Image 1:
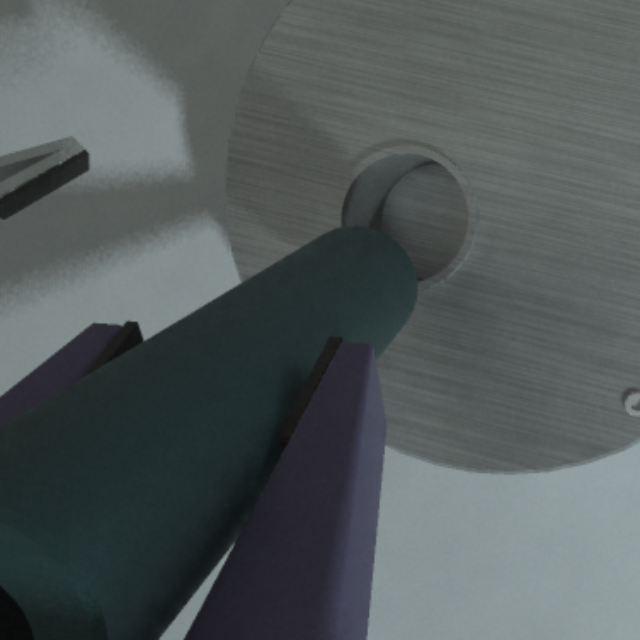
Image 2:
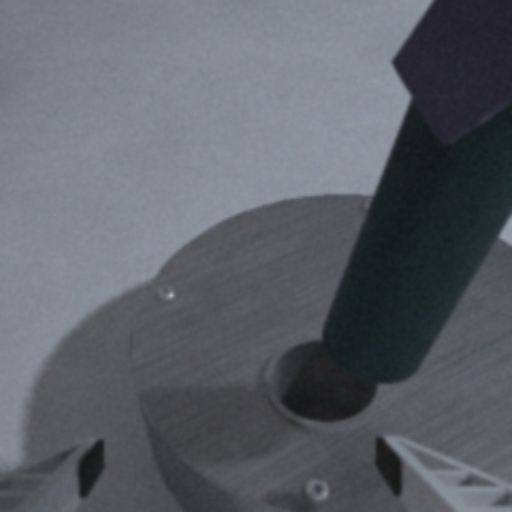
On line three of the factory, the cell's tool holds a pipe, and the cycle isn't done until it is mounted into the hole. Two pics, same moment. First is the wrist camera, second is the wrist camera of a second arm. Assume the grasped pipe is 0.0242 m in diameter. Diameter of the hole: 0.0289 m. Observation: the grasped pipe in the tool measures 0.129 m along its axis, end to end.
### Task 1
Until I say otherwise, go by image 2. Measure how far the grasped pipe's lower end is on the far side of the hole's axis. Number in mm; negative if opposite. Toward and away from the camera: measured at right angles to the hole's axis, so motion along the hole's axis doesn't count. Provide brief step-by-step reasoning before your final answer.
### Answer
Image 2: tip at x=373, y=341, hole at x=324, y=379
Image 1: tip at x=355, y=287, hole at x=404, y=218
Let g be the gap along the axis, d the offset away from image 2's camera, and s the offset to the right in image 2
s ≈ 11.0 mm
In image 2 it looks 9.5 mm out along the axis: 0.64 g + 0.77 d - 0.04 s = 9.5
In image 1 it looks 7.6 mm out along the axis: 0.3 g - 0.71 d - 0.64 s = 7.6
Solving: g = 26.7 mm, d = -9.3 mm
=> -9.3
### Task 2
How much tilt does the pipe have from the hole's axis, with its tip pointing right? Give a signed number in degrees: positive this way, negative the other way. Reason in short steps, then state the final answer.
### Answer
Tip at x=373, y=341
50 mm back along its center line: x=461, y=161
If it were straight, that would be at x=400, y=150
The difference has a component of 61.8 px right
At about 5.87 px/mm, that's 61.8 / 5.87 = 10.5 mm
Its back end leans asin(10.5 / 50) = 12° that way, so its tip points left
=> -12
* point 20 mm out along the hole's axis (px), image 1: x=374, y=215
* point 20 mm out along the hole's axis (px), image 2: x=327, y=328
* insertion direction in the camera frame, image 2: [0.06, 0.65, 0.76]
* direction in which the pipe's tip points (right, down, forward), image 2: [-0.15, 0.61, 0.78]
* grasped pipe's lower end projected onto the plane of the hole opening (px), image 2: x=363, y=410
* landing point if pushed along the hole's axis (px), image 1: x=398, y=283
